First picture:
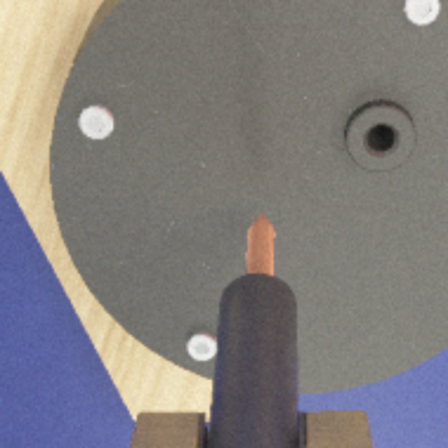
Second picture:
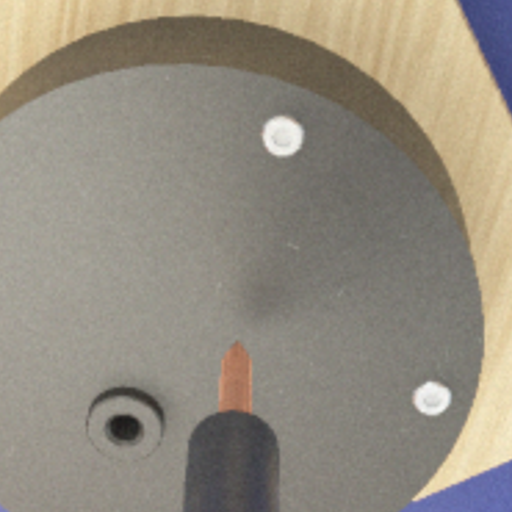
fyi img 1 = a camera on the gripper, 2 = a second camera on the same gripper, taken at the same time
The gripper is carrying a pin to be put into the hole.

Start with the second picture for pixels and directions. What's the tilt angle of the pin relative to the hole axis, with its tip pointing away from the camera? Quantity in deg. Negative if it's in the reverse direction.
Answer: 2

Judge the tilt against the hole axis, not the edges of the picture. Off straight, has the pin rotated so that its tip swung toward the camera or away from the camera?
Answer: Away from the camera

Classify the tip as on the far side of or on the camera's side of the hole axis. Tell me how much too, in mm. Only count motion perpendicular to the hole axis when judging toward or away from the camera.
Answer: 21.7 mm to the camera's side

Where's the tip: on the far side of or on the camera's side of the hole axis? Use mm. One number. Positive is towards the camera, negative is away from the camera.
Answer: 21.7

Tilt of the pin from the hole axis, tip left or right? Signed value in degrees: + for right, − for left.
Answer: -1

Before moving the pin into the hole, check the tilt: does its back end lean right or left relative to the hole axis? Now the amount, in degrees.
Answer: 1° right
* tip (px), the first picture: [261, 215]
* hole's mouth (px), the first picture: [381, 140]
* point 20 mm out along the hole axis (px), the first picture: [392, 183]
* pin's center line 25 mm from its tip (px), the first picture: [259, 279]
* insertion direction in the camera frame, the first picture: [-0.05, -0.54, 0.84]
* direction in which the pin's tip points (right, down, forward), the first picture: [-0.02, -0.56, 0.83]
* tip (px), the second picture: [237, 342]
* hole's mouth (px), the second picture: [124, 430]
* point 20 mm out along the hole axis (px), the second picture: [110, 496]
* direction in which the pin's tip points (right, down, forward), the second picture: [-0.02, -0.56, 0.83]
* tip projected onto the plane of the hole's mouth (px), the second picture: [238, 338]
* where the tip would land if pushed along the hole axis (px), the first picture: [261, 212]

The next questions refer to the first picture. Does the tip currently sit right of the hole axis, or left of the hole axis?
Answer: left

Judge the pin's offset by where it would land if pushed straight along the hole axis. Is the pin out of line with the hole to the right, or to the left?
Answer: left

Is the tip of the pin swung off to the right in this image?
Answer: Yes.

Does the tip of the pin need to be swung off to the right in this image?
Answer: No.
